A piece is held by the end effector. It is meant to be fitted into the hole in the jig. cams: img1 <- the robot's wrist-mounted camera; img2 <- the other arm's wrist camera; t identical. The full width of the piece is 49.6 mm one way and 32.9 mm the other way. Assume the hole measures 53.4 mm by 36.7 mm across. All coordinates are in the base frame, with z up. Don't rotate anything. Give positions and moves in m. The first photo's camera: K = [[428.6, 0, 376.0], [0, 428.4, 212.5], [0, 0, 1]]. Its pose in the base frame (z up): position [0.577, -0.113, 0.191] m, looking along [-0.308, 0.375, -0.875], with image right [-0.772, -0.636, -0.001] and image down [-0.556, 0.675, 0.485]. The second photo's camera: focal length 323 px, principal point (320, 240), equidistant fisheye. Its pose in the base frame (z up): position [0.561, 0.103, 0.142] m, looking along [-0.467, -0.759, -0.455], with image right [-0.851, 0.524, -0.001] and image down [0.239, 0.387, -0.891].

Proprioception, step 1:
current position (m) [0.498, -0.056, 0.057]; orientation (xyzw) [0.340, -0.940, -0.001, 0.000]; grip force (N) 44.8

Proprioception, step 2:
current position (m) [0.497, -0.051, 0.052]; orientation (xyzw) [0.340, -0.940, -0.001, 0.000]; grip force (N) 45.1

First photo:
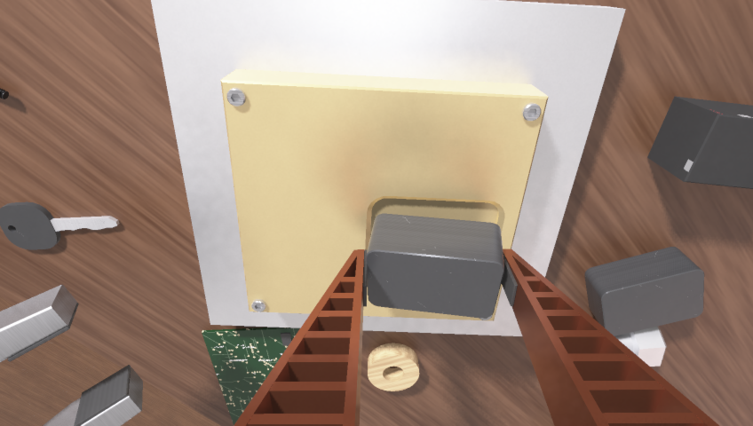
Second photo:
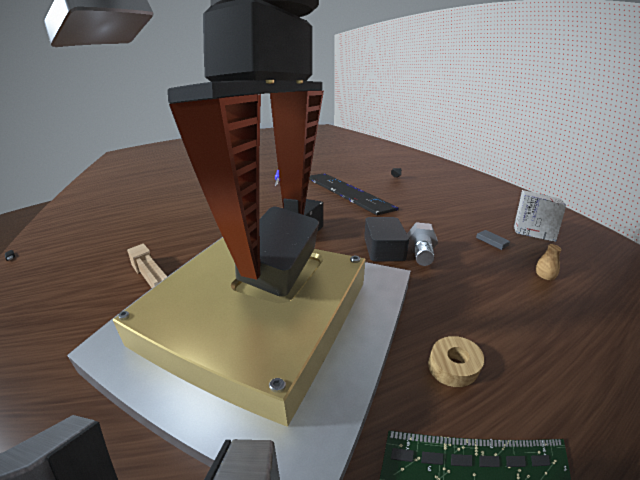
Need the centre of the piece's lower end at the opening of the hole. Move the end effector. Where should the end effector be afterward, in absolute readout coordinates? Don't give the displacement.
[0.496, -0.050, 0.045]
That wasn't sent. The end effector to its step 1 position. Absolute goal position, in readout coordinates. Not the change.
[0.498, -0.056, 0.057]
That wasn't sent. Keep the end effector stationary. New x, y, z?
[0.497, -0.051, 0.052]
